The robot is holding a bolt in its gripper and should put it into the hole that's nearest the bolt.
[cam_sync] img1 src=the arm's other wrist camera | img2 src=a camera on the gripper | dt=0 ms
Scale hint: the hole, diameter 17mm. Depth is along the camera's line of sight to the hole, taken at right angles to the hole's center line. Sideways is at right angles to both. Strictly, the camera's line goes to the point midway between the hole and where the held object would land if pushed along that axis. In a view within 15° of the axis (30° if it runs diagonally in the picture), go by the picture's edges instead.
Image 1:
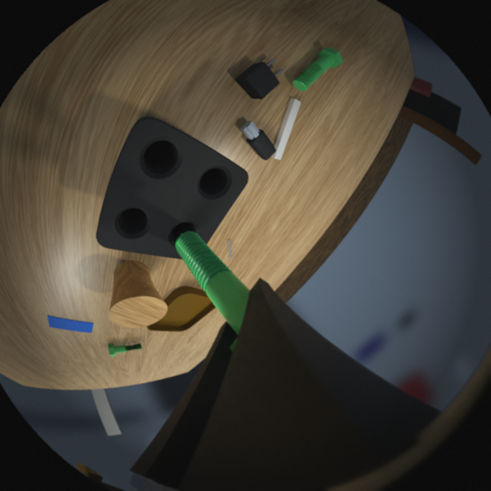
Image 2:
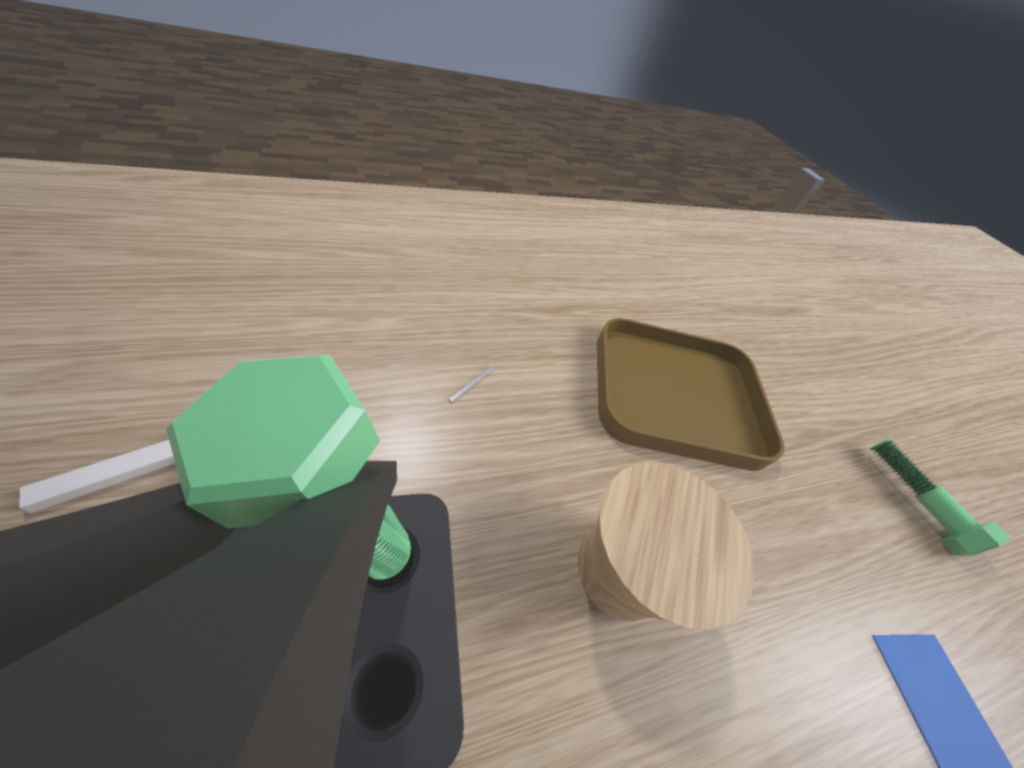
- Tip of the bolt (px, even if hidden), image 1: (187, 242)
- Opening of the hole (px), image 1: (184, 235)
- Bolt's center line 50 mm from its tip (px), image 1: (235, 302)
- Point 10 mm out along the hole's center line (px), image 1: (189, 245)
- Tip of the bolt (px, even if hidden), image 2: (385, 552)
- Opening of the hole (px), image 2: (386, 557)
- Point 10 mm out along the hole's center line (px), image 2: (384, 548)
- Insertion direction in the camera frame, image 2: [-0.19, 0.61, 0.77]
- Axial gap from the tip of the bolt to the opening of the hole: 7 mm
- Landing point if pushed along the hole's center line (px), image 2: (386, 558)
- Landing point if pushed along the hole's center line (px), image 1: (183, 235)

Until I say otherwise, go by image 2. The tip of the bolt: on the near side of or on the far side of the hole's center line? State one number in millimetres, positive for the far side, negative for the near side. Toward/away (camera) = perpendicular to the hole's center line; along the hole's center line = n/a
0

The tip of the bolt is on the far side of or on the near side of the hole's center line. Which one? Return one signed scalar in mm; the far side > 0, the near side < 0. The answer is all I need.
0

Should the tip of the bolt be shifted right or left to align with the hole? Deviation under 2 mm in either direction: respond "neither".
neither
